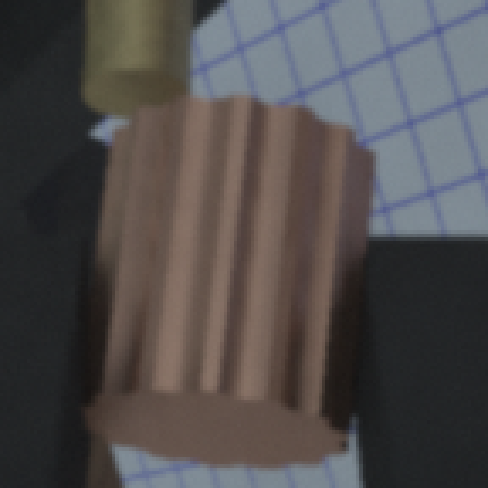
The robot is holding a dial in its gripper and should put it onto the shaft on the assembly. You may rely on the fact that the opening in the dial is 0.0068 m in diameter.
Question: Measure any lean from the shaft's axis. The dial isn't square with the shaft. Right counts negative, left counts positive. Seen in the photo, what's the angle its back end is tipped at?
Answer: 5°
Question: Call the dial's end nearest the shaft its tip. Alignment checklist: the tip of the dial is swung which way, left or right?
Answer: right
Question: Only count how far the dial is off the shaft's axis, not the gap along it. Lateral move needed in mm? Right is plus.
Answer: -6.6 mm
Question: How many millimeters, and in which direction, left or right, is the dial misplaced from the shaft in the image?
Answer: 6.6 mm, right
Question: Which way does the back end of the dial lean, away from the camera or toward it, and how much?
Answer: Away from the camera, 2 degrees.
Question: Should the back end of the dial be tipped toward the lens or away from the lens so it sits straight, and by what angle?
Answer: Toward the lens, 2°
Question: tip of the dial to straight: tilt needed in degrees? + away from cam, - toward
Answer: +2°
